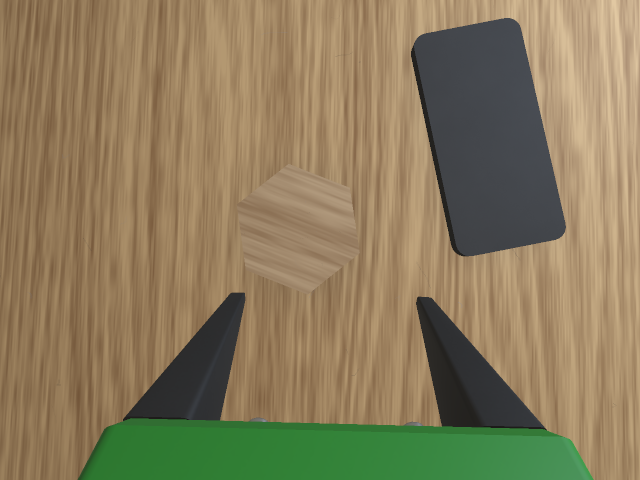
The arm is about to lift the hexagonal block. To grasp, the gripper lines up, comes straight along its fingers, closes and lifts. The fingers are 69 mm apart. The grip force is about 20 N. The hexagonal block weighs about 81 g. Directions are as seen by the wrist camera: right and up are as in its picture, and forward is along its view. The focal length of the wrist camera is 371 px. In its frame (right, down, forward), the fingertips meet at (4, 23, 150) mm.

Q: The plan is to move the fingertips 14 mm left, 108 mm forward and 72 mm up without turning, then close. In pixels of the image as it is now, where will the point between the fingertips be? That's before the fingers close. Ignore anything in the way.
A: (306, 169)

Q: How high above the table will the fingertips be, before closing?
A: 18 mm

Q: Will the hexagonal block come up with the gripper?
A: No
